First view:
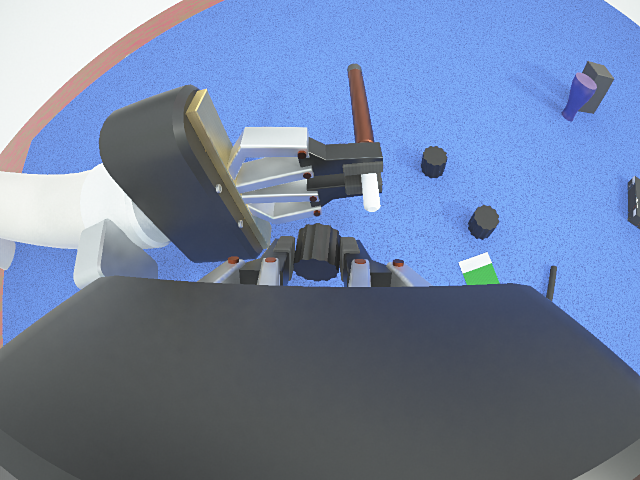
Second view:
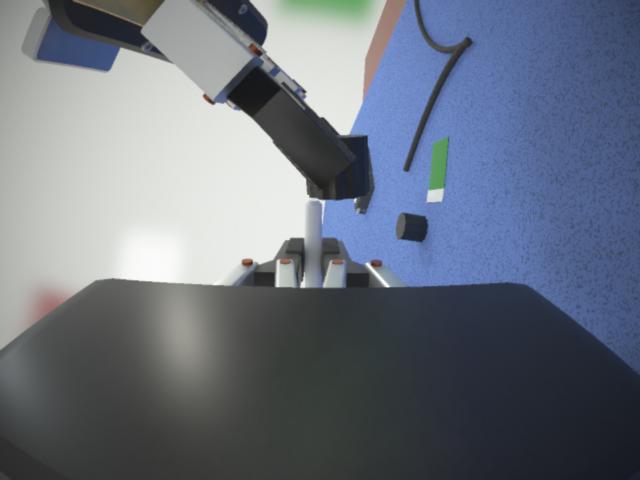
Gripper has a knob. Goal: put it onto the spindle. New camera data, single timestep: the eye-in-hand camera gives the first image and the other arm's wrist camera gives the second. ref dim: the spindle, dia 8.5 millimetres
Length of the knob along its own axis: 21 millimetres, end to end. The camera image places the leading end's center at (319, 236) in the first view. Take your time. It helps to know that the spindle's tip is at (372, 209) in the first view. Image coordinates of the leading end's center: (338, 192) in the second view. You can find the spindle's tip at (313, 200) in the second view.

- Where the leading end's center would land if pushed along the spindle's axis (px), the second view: (337, 214)
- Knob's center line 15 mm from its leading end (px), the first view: (316, 260)
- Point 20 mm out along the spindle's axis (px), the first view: (375, 243)

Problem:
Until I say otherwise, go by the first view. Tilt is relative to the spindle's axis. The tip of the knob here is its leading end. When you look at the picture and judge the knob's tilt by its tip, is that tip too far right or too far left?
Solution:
The tip is too far right.

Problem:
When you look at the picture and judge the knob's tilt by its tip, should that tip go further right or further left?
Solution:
The tip should go further left.
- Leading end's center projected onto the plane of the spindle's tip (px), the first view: (319, 223)

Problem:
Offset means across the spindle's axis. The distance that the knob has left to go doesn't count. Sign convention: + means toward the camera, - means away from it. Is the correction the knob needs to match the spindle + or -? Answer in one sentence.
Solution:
The correction is +.

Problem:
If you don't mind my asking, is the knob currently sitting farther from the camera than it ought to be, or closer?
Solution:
farther
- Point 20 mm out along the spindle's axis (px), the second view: (313, 157)
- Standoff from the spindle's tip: 8 mm
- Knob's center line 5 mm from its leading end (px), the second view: (337, 179)

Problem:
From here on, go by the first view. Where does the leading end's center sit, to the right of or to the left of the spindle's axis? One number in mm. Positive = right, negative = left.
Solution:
-28

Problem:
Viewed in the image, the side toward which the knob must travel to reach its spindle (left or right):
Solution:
Right
